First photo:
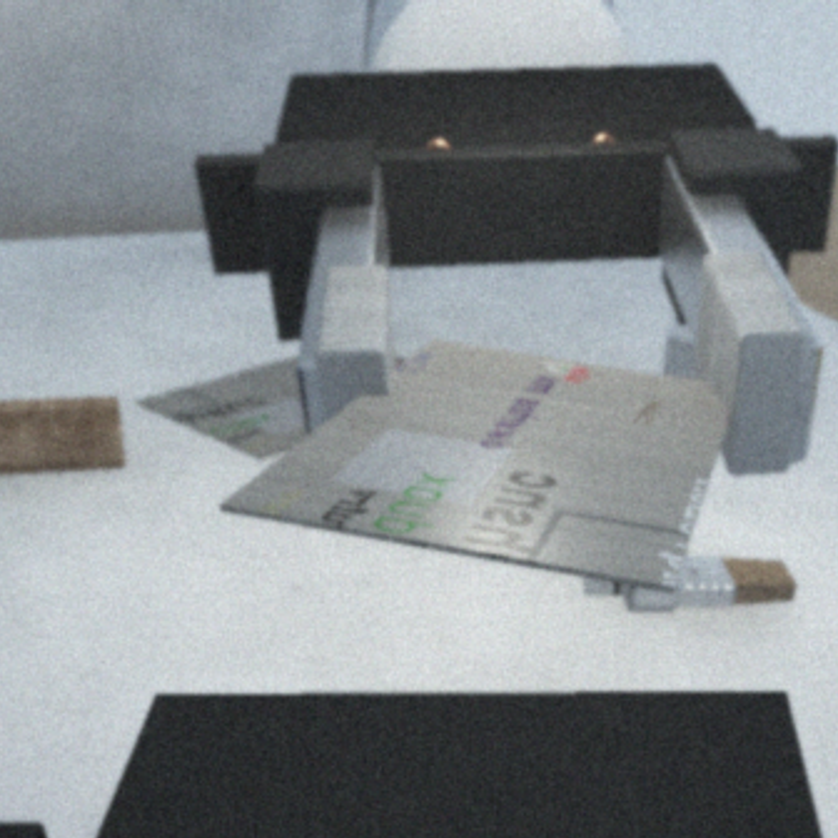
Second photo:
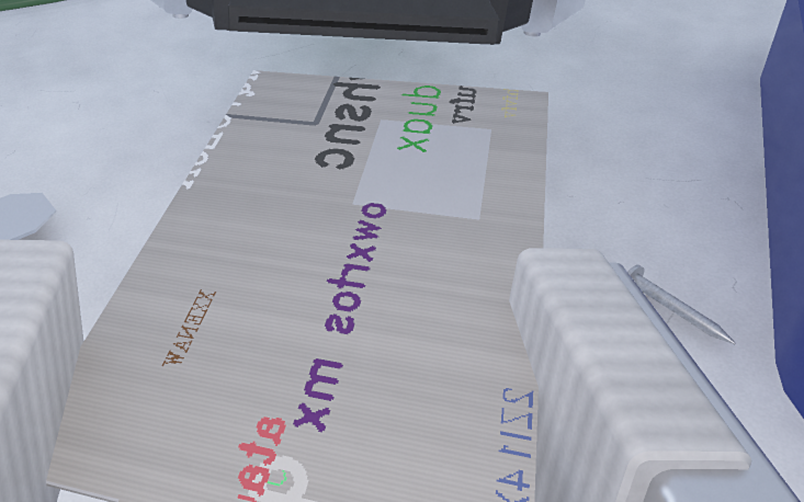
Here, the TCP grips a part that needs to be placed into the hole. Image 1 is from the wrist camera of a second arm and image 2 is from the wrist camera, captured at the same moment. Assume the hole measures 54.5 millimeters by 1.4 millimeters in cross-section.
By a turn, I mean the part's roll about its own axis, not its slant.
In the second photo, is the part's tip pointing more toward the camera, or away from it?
Away

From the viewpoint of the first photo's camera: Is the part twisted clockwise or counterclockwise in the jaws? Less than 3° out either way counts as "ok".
Clockwise
